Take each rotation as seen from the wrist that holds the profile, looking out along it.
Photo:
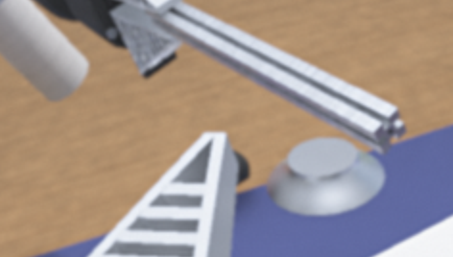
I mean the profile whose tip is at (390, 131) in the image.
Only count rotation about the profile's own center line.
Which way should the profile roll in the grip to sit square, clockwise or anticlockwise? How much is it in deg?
Anticlockwise, 7°
